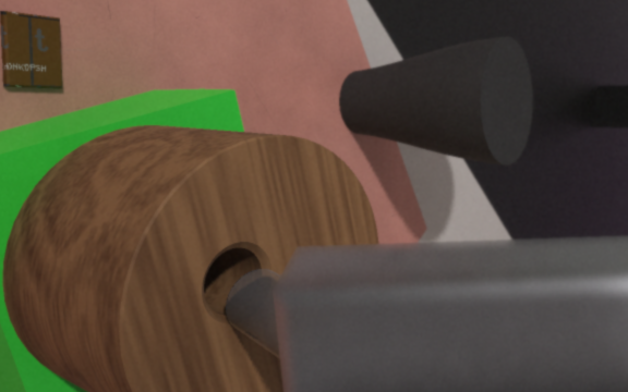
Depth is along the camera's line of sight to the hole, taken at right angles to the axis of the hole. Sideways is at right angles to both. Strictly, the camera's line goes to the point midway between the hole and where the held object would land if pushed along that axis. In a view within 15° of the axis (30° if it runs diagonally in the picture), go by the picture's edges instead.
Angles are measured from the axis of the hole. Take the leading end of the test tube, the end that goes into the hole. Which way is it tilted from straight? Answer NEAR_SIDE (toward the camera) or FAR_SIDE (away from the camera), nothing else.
FAR_SIDE
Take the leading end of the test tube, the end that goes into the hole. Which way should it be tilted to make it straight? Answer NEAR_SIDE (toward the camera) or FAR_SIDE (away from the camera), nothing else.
NEAR_SIDE
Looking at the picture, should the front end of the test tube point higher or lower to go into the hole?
lower
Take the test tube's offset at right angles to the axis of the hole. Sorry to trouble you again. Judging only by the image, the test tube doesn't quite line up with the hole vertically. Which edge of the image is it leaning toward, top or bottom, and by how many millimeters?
Bottom, 2.7 mm
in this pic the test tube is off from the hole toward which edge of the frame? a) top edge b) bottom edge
b
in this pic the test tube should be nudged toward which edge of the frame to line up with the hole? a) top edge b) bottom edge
a
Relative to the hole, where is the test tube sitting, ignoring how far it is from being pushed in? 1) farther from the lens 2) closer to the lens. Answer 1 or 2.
1
